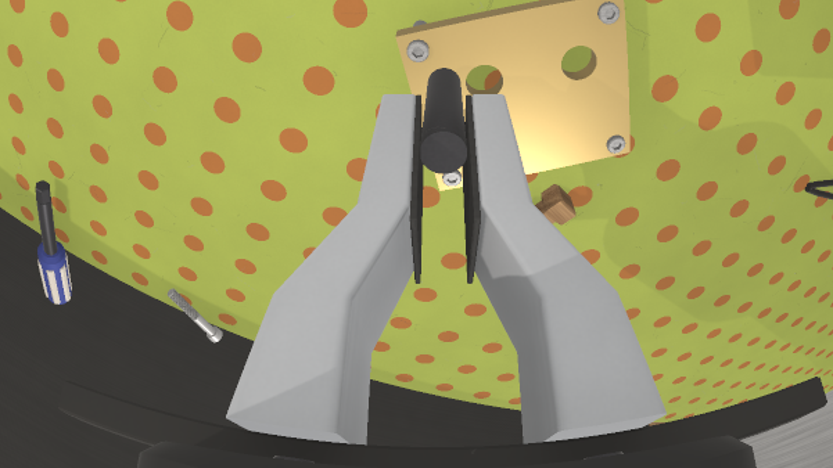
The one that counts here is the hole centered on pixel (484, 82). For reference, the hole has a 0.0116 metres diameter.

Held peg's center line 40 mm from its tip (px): x=443, y=145
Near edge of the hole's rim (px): x=482, y=65
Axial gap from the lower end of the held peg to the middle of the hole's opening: 9.5 mm
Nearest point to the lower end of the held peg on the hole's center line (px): x=487, y=96
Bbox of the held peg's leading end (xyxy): [427, 67, 460, 99]
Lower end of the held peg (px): x=444, y=83
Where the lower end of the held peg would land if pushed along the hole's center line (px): x=443, y=69
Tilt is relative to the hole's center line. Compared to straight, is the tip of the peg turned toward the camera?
No
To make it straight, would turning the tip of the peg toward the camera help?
Yes
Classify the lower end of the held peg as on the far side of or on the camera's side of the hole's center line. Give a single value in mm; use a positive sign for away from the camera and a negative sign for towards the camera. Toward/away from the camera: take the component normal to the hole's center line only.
-5.7
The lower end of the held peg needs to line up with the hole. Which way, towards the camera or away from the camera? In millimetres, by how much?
Away, 5.7 mm
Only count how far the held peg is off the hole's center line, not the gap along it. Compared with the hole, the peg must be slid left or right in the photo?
Right
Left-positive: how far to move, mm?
-11.8 mm
